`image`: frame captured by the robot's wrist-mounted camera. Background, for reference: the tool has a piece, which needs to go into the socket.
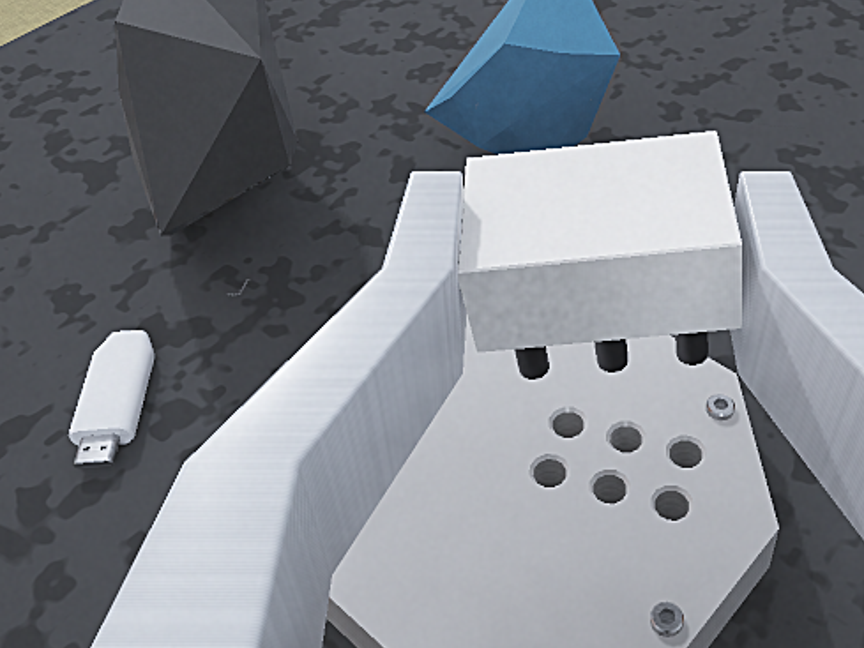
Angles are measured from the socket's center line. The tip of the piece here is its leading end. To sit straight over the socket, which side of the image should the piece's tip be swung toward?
Left
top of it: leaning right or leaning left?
left
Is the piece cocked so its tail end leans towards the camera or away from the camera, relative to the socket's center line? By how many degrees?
1 degree away
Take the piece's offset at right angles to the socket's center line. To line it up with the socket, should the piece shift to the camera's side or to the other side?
the other side
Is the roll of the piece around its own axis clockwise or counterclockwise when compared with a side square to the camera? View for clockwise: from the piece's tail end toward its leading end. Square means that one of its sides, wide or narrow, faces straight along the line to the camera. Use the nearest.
Clockwise
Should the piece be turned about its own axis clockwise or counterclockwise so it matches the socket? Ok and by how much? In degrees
19 degrees clockwise
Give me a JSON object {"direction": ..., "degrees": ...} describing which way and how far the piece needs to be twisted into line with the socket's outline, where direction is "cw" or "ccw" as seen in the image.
{"direction": "cw", "degrees": 19}
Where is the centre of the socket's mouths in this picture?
(618, 461)
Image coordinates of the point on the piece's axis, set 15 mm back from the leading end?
(601, 261)
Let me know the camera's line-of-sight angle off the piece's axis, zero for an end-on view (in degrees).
43
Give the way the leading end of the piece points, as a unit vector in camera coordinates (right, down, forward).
[0.14, 0.73, 0.66]
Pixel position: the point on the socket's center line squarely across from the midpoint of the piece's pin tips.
(624, 294)
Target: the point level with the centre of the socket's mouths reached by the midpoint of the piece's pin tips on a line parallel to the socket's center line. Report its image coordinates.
(606, 497)
